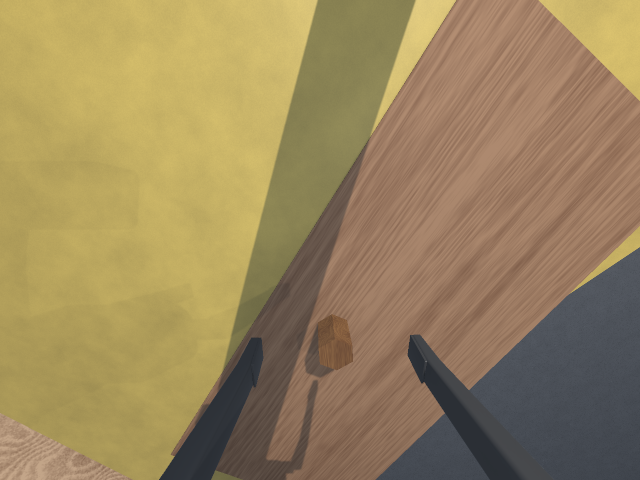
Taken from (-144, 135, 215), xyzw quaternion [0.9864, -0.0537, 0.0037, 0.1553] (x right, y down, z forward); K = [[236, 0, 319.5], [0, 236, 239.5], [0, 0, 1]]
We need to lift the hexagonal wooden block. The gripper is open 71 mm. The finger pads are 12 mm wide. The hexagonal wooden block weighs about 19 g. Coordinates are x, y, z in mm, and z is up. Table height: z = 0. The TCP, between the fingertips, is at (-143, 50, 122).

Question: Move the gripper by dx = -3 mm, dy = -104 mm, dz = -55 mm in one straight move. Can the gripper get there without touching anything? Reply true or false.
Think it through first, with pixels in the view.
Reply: Path of the gripper's tip: (336, 346) to (337, 398)
Height above the table: 122 mm to 66 mm
Nothing is in the way.
Answer: true

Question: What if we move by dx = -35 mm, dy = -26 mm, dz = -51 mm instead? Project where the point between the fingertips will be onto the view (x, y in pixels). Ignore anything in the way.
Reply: (285, 328)

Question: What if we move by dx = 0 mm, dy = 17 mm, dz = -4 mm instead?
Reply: (332, 312)

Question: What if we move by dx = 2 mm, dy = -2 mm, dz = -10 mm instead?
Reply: (338, 335)

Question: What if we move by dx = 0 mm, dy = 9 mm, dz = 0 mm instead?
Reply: (334, 331)
